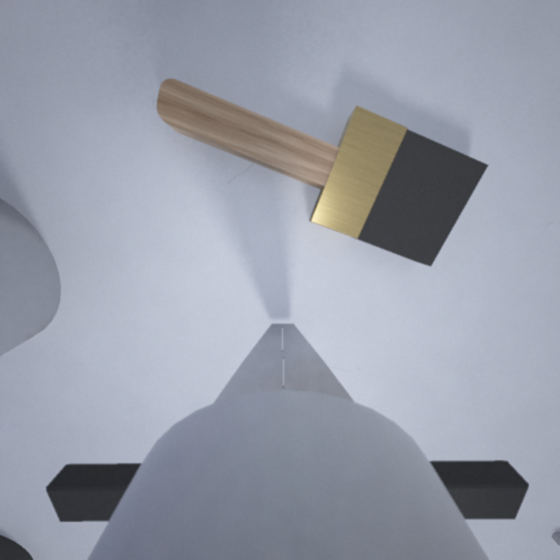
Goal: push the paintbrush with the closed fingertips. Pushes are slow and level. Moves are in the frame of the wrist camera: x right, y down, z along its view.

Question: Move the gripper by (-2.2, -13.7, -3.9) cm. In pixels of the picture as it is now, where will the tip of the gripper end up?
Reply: (236, 47)

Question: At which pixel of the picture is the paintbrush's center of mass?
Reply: (344, 176)

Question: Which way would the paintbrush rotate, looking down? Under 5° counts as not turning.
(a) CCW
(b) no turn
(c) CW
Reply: c

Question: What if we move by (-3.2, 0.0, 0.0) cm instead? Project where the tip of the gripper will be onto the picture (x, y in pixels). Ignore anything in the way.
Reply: (231, 328)
